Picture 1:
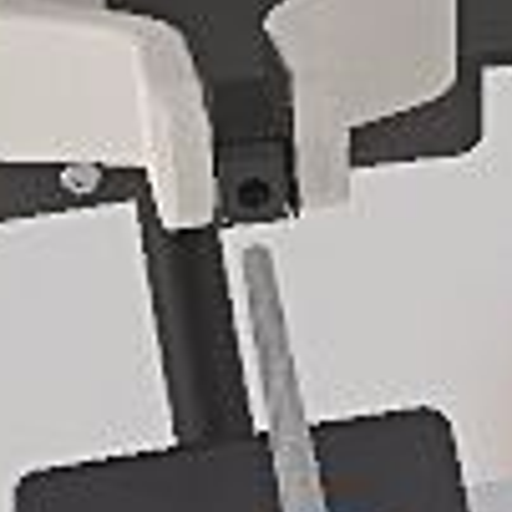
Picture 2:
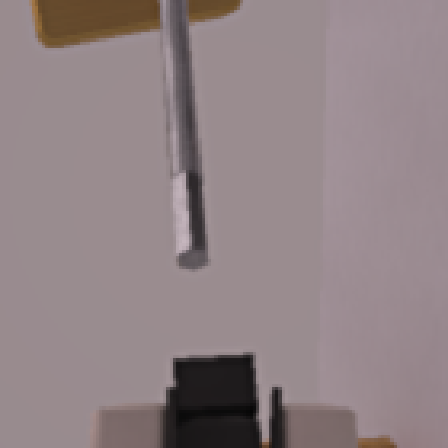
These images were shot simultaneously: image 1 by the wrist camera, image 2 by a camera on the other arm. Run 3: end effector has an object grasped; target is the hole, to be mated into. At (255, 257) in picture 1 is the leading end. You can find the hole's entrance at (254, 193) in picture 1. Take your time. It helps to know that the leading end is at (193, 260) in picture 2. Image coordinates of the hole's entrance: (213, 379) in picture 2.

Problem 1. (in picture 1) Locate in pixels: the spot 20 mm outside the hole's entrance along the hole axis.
(273, 283)

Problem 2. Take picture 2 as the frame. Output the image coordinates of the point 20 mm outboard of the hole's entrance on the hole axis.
(199, 201)

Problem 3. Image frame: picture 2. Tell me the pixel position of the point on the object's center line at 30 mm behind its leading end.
(176, 52)

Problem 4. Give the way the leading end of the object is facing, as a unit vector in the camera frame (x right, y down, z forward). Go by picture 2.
[0.08, 0.71, -0.70]

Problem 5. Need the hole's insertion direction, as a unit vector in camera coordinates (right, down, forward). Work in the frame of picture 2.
[0.07, 0.73, -0.67]

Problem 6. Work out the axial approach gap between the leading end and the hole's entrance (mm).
11.9 mm

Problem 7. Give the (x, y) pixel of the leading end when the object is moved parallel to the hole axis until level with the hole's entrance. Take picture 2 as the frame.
(200, 372)

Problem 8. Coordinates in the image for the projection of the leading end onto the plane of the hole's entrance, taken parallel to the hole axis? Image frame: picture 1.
(245, 205)

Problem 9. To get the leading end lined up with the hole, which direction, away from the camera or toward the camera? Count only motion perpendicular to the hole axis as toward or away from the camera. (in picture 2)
away

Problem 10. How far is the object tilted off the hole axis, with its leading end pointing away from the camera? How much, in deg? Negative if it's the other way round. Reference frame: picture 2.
-2

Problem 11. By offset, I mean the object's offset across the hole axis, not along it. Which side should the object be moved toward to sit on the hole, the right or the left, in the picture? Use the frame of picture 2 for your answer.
right

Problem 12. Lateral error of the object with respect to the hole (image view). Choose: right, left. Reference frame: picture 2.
Left

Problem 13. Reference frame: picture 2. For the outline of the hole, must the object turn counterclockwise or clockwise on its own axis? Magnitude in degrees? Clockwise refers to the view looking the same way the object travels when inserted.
Can't tell exactly from this view: somewhere between 1° clockwise and 36° counterclockwise. I'd look again from closer, or from another side.

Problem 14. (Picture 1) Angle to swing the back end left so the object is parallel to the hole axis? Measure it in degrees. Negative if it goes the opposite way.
0

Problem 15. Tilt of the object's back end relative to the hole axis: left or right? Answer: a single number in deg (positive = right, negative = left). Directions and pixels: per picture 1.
0
